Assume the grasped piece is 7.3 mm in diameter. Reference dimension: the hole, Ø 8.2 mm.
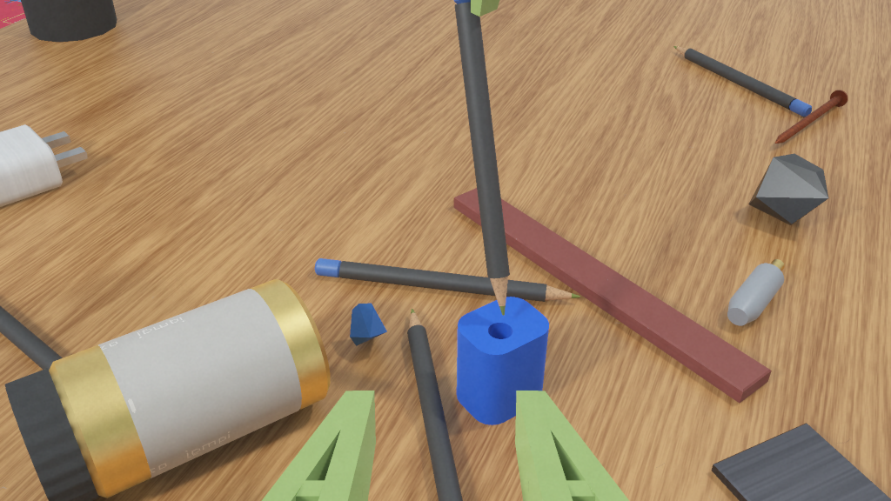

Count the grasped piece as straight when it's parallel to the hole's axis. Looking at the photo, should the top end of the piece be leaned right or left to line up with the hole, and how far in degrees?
Right, 10°
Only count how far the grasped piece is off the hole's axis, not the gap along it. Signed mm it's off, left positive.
-0.7 mm
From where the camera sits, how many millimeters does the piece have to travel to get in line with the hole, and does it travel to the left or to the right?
0.7 mm, to the left
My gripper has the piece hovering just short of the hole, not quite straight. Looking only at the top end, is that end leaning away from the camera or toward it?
Away from the camera.
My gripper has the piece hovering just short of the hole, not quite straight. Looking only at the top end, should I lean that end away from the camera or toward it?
Toward the camera.
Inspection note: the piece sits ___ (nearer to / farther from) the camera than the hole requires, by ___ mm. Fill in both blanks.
Farther from, 3.4 mm
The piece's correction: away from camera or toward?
Toward the camera.
